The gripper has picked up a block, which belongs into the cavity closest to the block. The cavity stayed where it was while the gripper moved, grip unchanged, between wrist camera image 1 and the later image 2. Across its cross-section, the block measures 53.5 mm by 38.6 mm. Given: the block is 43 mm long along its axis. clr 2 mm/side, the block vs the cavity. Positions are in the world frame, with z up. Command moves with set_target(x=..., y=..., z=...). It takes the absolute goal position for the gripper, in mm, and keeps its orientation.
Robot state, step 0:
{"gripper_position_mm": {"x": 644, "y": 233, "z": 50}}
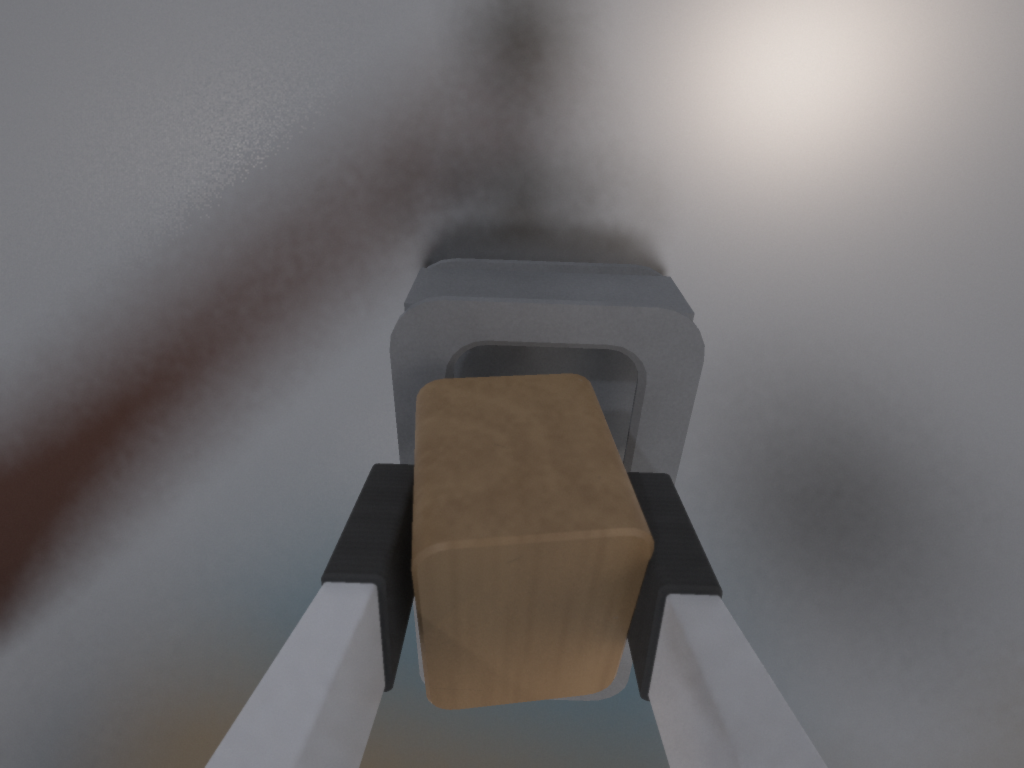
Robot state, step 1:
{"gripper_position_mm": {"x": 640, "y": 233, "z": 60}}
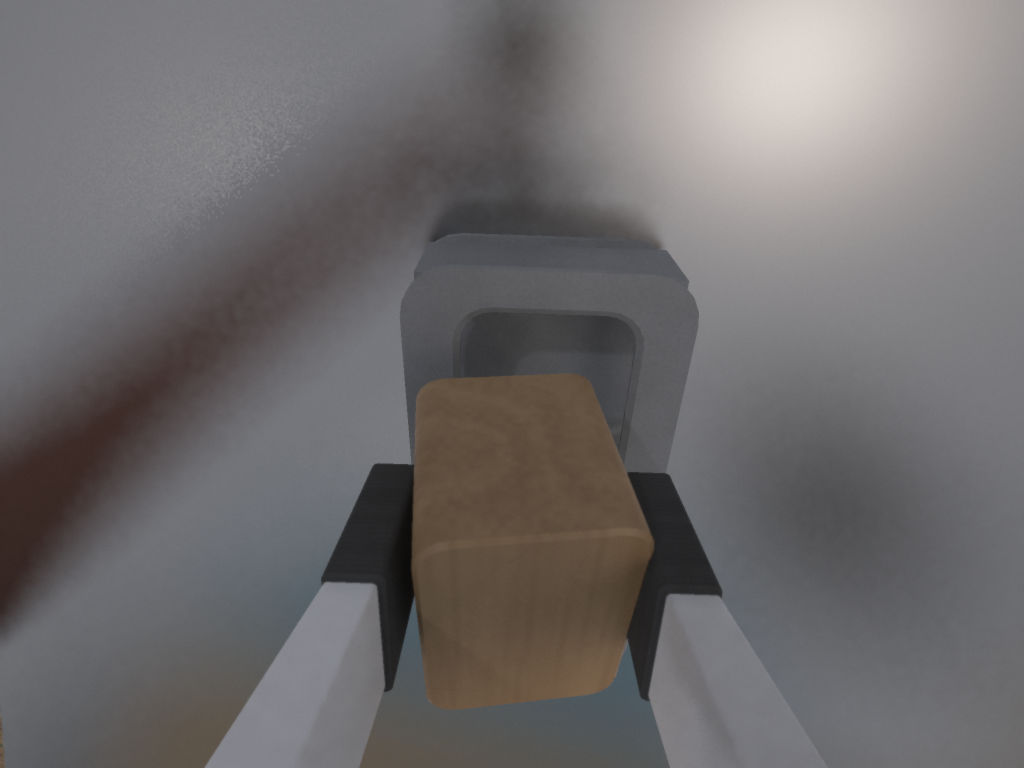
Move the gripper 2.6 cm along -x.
set_target(x=614, y=233, z=60)
